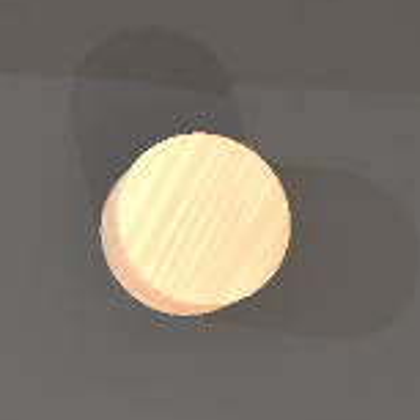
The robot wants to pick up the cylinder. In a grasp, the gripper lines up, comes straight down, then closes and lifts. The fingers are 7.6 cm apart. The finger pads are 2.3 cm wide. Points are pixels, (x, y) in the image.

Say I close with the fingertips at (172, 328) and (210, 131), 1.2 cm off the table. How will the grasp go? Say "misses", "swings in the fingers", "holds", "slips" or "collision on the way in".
holds
